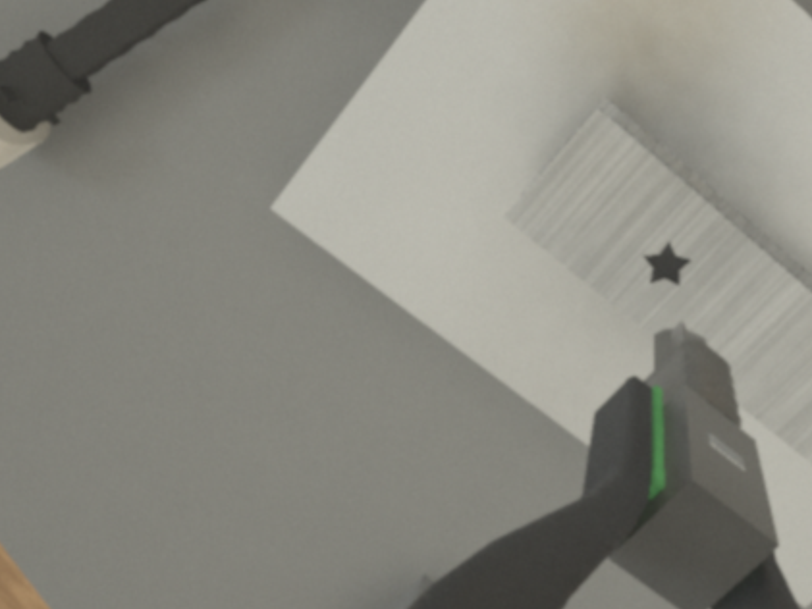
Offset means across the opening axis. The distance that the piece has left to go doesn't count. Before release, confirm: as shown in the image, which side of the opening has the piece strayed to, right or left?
Right
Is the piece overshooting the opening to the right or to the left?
right
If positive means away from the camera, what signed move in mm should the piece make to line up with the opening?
-5.4 mm
